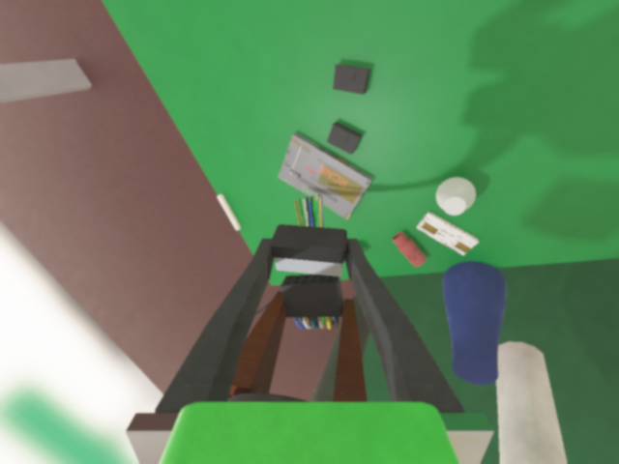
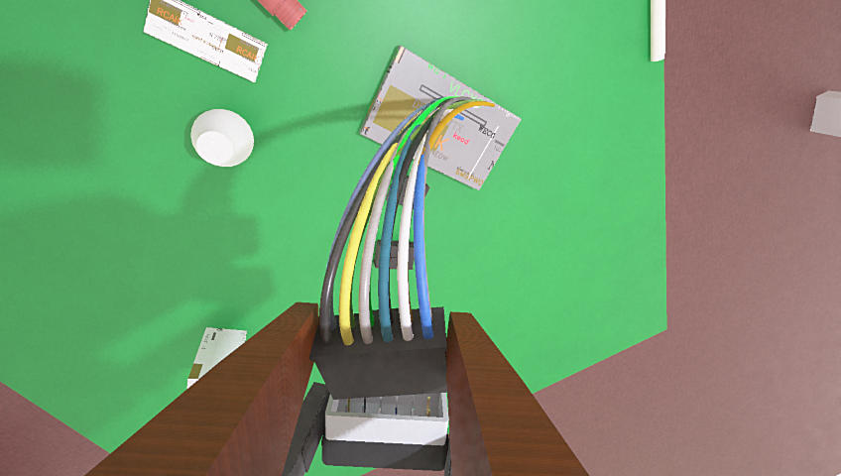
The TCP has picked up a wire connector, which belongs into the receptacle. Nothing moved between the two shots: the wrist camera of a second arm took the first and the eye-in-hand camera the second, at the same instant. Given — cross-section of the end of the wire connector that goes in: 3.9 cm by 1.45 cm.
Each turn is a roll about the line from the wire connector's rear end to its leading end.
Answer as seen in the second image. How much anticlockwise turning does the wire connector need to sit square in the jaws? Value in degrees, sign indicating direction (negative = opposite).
-2
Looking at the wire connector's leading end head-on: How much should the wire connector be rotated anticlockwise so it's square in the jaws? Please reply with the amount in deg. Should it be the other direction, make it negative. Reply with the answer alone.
+2
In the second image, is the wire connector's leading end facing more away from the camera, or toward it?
Away
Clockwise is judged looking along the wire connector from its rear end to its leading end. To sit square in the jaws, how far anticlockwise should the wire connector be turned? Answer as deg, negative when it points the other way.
-2
